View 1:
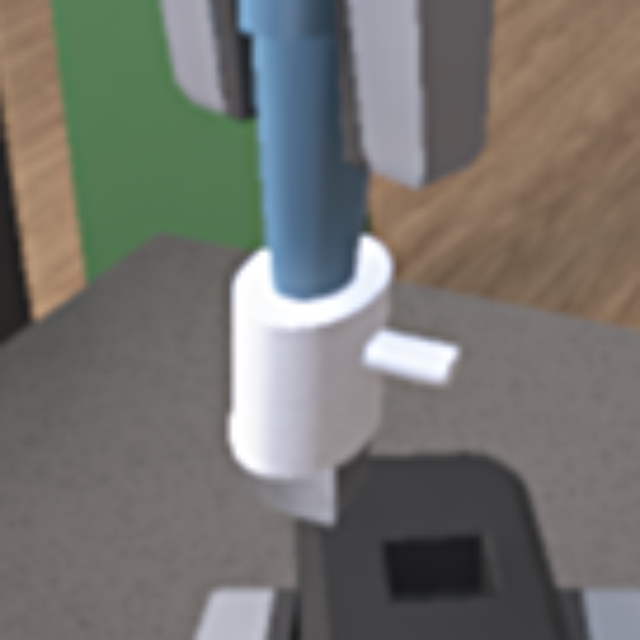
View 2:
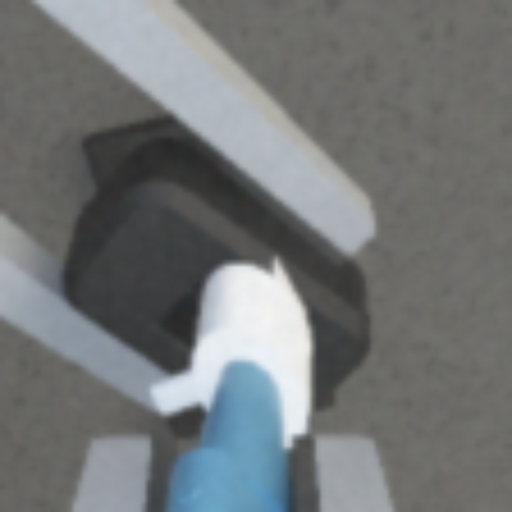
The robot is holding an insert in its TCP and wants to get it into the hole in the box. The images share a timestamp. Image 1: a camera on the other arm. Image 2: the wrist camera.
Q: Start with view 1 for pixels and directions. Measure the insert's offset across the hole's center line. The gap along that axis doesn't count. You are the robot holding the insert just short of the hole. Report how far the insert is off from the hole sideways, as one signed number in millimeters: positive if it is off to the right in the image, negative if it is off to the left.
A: -11.7 mm

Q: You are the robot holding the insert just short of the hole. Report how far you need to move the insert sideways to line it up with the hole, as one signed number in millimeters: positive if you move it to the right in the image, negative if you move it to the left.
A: +11.7 mm

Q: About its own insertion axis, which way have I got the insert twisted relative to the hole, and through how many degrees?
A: Clockwise, through 26.1 degrees.

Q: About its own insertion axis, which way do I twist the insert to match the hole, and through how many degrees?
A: Counterclockwise, through 26.1 degrees.

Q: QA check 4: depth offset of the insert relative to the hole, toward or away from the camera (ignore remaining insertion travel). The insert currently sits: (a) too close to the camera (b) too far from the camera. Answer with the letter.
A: a

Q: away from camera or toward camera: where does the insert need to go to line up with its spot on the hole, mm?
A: away from camera, 1.5 mm

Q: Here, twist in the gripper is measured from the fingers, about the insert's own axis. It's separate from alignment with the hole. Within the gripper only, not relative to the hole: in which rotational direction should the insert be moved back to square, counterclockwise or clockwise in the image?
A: Clockwise

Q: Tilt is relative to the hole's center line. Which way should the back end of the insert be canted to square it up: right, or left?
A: It should be canted left.

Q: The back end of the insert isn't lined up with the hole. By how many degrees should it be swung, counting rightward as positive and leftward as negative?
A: -3.1°

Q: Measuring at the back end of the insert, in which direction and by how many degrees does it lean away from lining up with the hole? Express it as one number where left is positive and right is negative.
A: -3.1°
